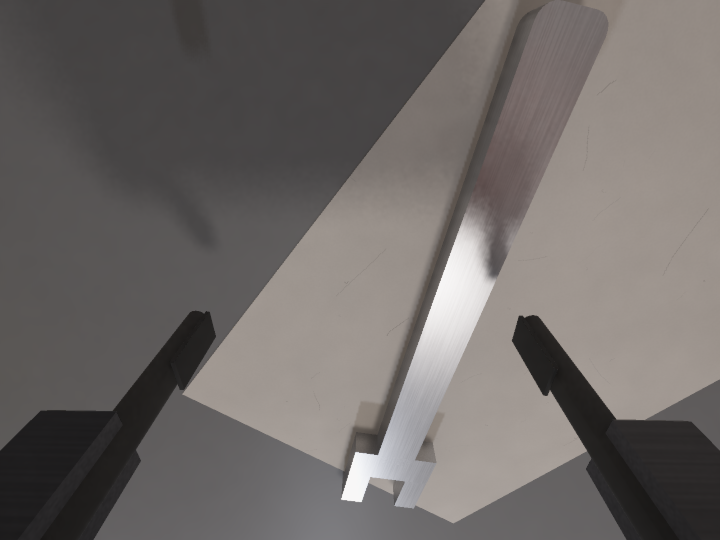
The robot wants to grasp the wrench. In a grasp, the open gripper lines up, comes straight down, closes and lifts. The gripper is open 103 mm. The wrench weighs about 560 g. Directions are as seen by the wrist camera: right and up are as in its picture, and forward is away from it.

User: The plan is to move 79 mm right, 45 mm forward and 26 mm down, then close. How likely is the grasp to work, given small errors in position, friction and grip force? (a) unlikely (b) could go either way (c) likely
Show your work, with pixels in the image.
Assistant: Open fingertips: (420, 362) and (637, 365)
Their height above the table: 4 mm
Way in: a finger hits the wrench at (423, 365).
Answer: a

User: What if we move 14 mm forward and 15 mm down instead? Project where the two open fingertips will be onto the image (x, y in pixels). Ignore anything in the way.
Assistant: (229, 356) and (497, 360)

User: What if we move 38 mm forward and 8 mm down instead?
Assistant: (249, 328) and (476, 331)
